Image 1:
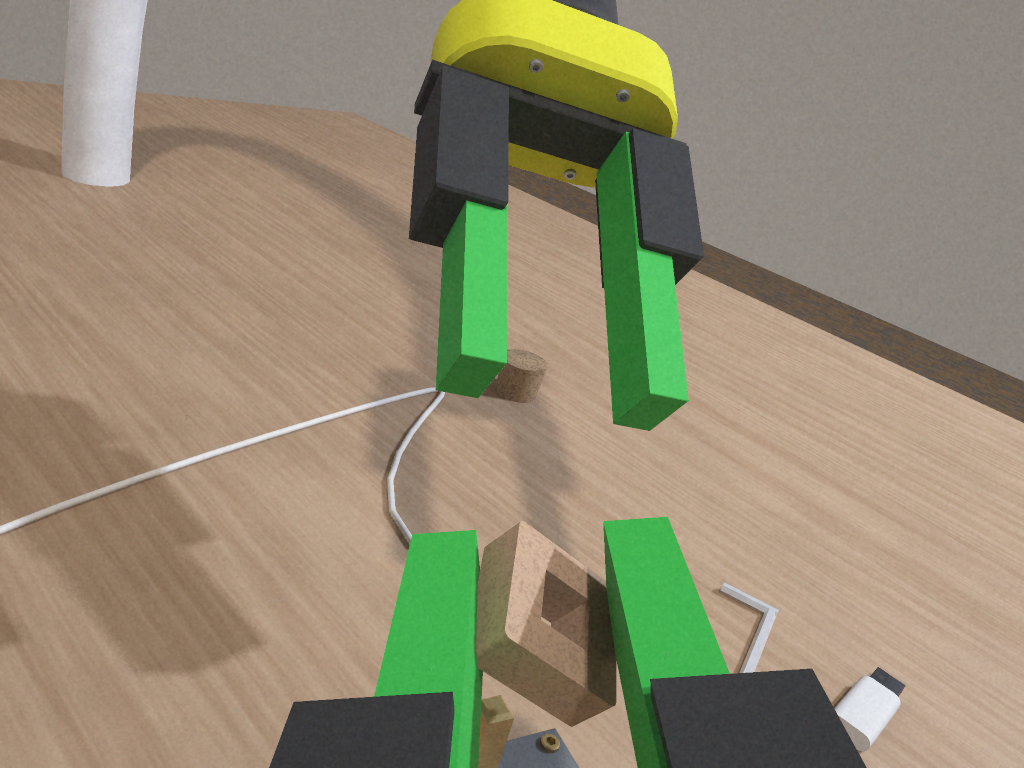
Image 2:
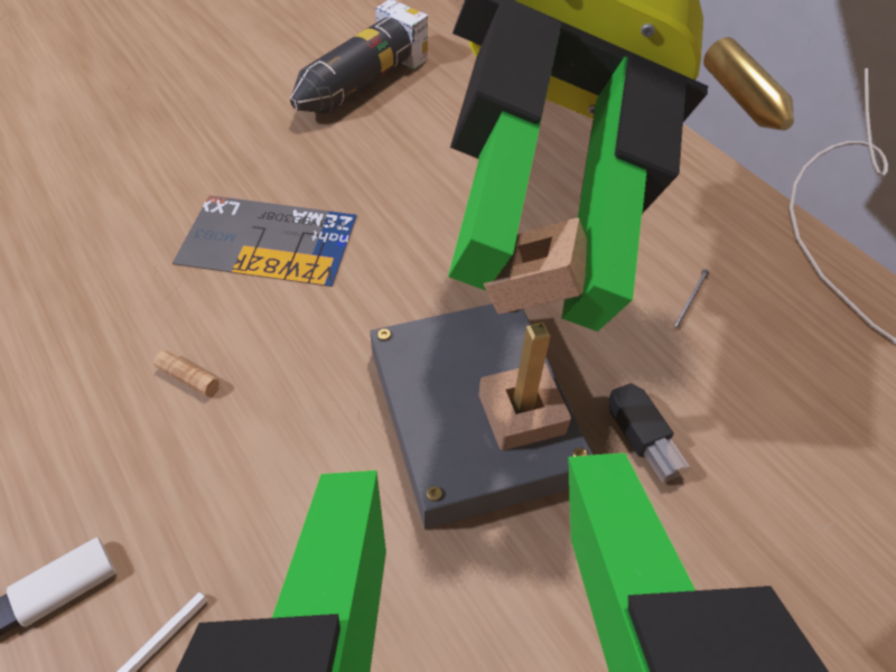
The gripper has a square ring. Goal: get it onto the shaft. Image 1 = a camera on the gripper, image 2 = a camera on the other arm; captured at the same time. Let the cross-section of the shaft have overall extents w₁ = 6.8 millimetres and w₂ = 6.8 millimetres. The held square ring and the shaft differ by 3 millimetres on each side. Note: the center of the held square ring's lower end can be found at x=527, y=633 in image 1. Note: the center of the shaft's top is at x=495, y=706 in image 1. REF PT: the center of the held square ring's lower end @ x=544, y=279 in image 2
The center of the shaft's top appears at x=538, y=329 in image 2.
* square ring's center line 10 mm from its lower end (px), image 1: x=560, y=613
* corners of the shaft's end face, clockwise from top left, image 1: x=482, y=700, x=500, y=695, x=509, y=711, x=490, y=716
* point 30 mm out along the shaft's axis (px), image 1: x=528, y=603
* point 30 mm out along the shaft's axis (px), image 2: x=549, y=272
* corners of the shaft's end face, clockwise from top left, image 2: x=530, y=326, x=542, y=323, x=547, y=333, x=534, y=335
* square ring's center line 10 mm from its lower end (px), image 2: x=533, y=255
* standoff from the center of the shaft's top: 2.40 cm
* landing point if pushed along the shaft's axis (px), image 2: x=535, y=324
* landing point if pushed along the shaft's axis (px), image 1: x=500, y=714
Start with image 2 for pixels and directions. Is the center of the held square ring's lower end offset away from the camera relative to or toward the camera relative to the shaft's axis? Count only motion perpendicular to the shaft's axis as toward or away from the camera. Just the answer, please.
away
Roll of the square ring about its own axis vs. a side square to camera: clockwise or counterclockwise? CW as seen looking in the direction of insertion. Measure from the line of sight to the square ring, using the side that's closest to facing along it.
clockwise
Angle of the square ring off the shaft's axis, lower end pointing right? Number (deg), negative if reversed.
29
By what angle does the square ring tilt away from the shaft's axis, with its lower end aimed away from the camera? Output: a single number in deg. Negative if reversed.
-13
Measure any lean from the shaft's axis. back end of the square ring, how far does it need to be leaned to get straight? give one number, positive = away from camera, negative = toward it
-13°
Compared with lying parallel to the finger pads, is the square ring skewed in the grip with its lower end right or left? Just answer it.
right
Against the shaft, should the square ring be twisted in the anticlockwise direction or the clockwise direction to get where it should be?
anticlockwise
